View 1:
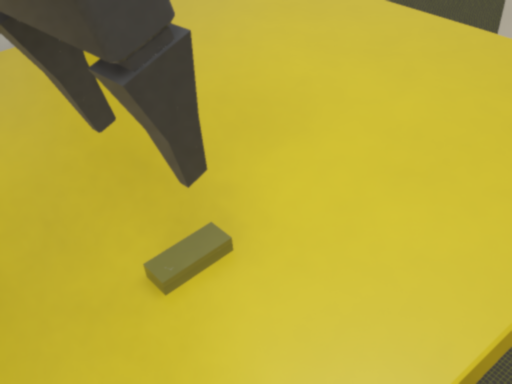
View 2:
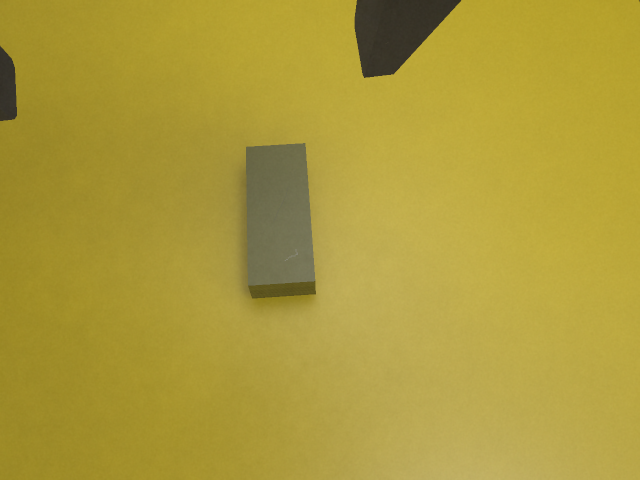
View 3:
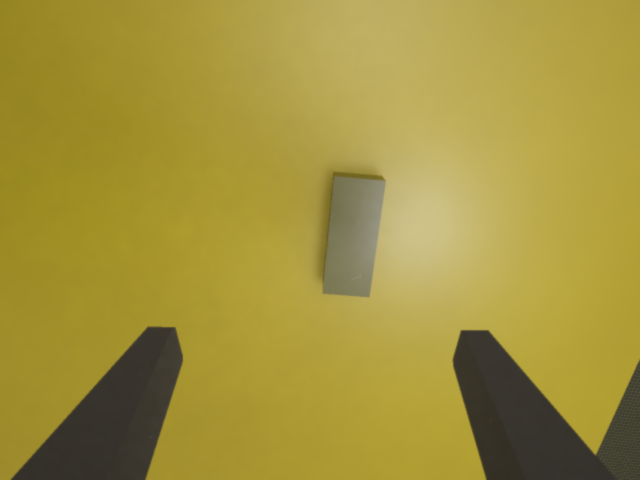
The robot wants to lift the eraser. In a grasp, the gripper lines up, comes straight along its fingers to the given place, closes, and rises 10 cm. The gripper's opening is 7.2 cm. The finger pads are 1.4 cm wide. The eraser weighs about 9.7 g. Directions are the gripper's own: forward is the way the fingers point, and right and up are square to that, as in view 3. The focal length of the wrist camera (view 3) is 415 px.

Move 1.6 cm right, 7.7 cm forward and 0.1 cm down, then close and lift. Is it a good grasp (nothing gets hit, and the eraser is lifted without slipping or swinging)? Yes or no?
Yes

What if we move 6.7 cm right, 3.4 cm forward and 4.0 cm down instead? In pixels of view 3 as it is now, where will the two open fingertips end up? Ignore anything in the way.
(400, 349) and (588, 351)

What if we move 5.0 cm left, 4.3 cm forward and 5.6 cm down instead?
(113, 354) and (283, 356)
